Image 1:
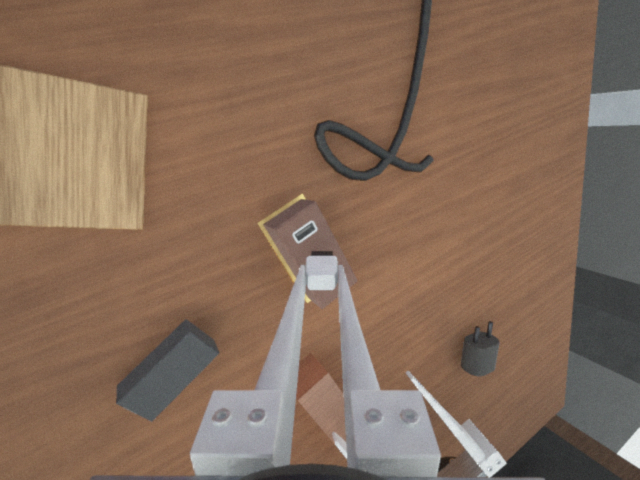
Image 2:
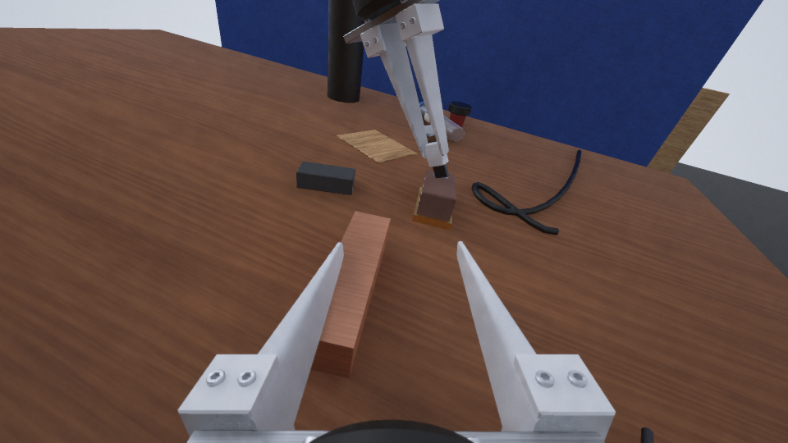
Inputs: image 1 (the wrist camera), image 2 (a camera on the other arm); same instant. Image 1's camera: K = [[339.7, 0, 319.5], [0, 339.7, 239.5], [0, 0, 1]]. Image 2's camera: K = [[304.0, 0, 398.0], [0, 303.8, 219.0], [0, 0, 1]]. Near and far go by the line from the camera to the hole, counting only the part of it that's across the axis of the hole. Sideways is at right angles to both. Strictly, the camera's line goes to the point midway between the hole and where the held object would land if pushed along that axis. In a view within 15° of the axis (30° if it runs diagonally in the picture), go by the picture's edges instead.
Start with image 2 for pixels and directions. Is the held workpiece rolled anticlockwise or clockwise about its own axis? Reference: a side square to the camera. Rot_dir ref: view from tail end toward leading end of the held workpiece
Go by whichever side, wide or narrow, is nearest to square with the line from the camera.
Clockwise
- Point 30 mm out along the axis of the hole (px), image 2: (449, 144)
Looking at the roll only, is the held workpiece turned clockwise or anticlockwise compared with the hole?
Clockwise
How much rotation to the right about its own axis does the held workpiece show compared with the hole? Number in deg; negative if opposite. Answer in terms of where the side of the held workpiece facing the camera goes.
-26
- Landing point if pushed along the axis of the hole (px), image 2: (441, 181)
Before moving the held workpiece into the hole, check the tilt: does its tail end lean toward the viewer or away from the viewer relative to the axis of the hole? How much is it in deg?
0 degrees
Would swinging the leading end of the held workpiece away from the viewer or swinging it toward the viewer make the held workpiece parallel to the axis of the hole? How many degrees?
0 degrees
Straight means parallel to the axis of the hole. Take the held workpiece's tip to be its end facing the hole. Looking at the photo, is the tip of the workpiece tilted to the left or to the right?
To the right.
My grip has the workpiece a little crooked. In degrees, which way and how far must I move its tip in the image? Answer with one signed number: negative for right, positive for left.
29°
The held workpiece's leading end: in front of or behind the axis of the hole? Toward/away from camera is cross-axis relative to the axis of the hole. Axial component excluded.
In front
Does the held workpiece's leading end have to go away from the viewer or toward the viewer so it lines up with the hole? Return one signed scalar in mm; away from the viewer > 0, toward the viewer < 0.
15
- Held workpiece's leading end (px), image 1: (322, 254)
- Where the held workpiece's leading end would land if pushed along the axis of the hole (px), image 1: (318, 252)
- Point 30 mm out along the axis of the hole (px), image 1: (330, 241)
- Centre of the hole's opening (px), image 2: (440, 175)
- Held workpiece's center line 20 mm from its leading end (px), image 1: (321, 271)
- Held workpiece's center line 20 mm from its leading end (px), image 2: (436, 155)
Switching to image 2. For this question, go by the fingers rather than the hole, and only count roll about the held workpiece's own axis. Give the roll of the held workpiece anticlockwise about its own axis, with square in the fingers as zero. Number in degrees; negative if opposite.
0
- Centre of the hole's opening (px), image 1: (305, 231)
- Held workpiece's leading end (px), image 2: (442, 176)
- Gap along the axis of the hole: 5 mm
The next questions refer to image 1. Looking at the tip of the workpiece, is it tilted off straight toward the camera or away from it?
Away
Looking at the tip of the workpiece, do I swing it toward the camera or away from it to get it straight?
Toward
